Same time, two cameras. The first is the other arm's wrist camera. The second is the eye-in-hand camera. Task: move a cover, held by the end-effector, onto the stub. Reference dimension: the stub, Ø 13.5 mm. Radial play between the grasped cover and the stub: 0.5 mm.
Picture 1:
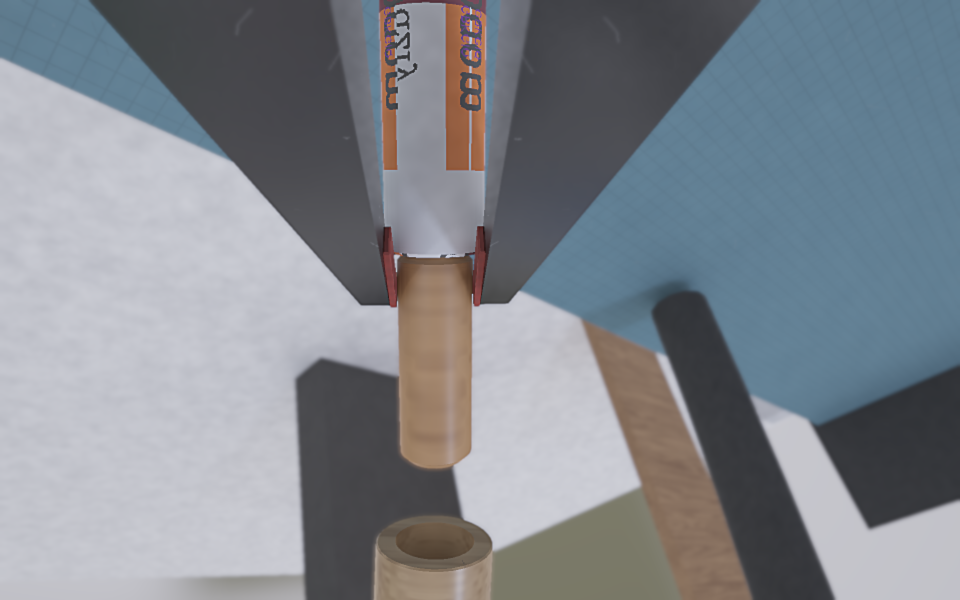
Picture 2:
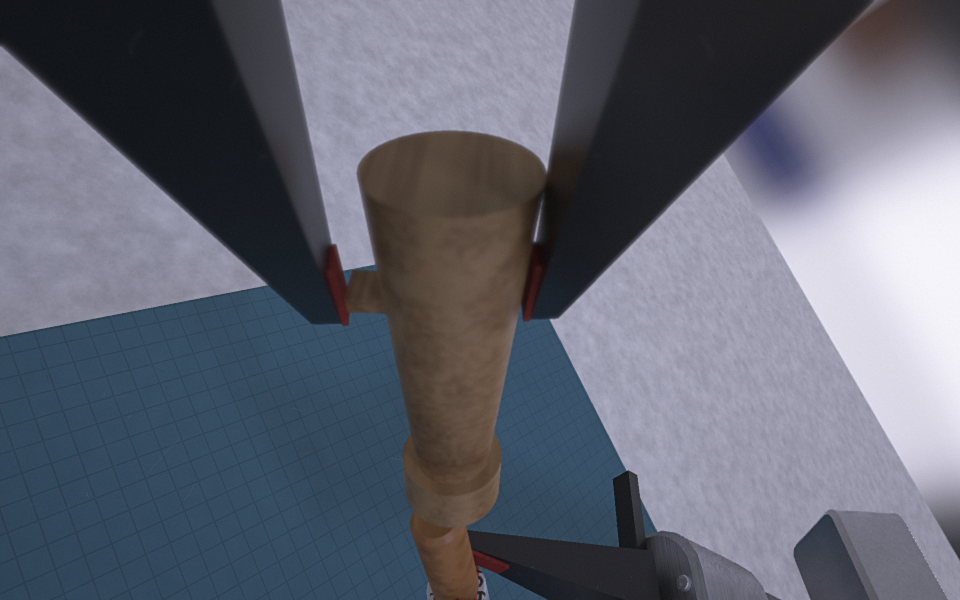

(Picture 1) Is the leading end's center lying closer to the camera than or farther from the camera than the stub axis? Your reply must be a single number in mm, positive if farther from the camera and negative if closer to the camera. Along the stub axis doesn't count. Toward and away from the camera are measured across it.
-6

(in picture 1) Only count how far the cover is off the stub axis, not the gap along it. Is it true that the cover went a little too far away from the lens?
No

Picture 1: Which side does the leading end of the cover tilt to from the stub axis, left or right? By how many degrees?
right, 3°

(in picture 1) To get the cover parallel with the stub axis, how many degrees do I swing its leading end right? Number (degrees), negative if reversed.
-3

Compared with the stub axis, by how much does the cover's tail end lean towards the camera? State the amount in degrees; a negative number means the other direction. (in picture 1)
7

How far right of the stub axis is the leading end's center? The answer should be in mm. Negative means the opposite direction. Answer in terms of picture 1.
0
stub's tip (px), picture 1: (436, 455)
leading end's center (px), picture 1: (435, 539)
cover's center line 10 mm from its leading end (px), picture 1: (432, 591)
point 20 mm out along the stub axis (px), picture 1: (437, 549)
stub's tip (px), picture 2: (435, 517)
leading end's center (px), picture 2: (452, 485)
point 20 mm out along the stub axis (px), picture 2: (422, 471)
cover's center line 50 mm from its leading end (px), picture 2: (452, 321)
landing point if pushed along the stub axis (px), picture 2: (459, 516)
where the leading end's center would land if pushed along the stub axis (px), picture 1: (434, 470)

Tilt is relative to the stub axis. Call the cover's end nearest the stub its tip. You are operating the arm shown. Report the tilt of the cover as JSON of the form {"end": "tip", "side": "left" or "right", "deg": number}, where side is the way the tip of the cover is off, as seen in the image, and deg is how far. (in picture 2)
{"end": "tip", "side": "left", "deg": 8}

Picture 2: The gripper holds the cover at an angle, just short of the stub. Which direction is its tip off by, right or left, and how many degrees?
Left, 8 degrees

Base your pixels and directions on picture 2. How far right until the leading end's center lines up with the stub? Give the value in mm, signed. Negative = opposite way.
-6

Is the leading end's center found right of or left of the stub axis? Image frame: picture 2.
right
